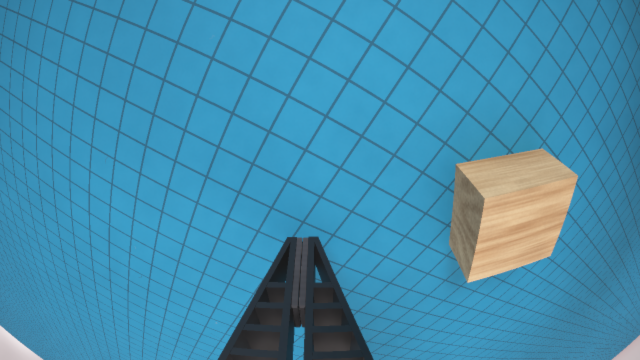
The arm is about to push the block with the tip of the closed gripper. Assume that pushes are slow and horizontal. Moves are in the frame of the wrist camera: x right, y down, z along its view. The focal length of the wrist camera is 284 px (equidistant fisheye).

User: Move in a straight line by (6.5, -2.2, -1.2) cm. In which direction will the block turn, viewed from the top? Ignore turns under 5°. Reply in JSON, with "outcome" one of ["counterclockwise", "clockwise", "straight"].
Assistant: {"outcome": "clockwise"}

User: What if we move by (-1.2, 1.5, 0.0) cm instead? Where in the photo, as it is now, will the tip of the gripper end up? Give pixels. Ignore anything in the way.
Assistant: (271, 287)
